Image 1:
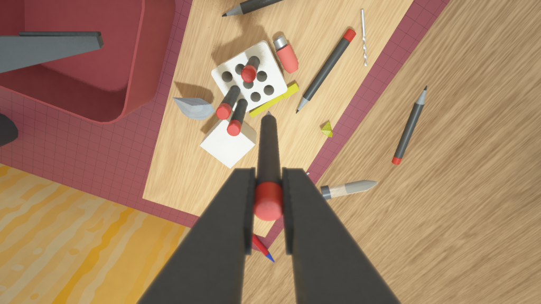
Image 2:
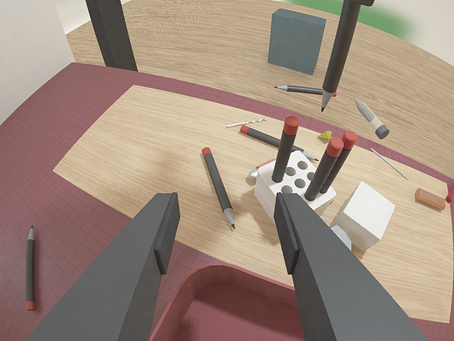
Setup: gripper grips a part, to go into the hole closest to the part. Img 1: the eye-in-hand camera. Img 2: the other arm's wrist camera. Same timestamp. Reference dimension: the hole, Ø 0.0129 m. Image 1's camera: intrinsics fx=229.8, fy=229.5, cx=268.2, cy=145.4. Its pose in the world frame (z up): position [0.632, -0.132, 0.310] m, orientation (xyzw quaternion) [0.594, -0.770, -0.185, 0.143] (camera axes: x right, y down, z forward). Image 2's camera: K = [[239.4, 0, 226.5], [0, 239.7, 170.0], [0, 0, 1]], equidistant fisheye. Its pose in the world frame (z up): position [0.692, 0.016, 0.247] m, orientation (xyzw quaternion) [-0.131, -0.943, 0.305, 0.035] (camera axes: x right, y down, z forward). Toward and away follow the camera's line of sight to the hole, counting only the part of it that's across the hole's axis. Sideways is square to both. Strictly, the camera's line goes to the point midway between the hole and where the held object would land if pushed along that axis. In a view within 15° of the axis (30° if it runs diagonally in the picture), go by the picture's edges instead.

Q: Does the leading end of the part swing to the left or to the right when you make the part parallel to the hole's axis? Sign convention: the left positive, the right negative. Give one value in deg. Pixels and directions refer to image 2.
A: 0
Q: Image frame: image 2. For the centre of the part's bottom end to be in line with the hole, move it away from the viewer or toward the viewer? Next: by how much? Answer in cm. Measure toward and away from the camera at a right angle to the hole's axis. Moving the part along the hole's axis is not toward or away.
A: away, 0.01 cm
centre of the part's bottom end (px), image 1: [268, 111]
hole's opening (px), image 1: [268, 90]
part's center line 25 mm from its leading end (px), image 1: [268, 121]
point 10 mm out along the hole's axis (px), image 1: [268, 92]
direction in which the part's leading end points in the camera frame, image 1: [0.00, -0.45, 0.89]
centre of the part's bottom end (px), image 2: [321, 111]
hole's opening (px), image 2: [302, 165]
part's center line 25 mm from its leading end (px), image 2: [329, 89]
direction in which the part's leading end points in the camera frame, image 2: [0.01, 0.58, 0.81]
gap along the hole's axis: 8.03 cm
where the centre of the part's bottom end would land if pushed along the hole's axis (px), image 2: [302, 165]
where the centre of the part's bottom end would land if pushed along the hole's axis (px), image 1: [268, 90]
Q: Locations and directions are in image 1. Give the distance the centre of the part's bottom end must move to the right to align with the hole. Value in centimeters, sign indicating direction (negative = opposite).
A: 0.01
